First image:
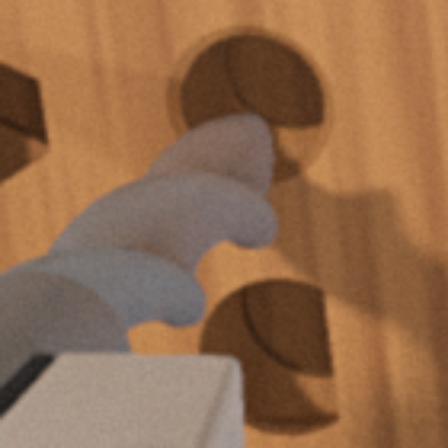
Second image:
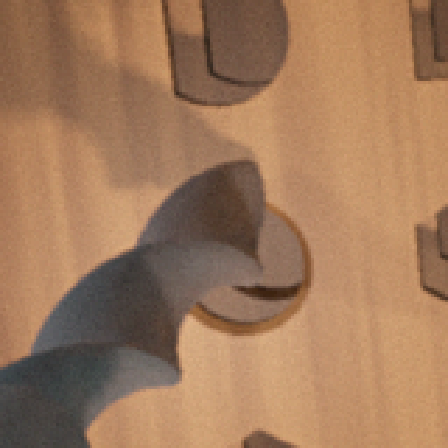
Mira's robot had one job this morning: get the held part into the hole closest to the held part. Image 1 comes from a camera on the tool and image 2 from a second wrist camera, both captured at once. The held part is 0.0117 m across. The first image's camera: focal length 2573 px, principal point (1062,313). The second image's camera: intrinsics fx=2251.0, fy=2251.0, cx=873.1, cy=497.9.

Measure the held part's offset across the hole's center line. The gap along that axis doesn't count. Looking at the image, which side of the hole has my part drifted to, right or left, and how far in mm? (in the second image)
Right, 0.9 mm

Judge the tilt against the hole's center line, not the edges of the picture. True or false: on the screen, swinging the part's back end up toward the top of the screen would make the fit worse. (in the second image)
False

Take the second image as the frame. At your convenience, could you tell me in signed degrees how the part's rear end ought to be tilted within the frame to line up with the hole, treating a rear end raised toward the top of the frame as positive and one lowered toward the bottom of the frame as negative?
+5°

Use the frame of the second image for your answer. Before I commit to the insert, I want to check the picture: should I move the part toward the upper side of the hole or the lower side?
Move it toward the lower side in the picture.

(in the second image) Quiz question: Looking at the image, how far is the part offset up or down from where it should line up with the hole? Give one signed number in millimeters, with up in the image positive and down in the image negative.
+5.8 mm

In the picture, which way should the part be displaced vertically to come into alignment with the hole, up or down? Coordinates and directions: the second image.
Down

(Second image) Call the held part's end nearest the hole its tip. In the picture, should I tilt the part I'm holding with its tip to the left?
Yes

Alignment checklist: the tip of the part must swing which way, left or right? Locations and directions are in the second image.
left
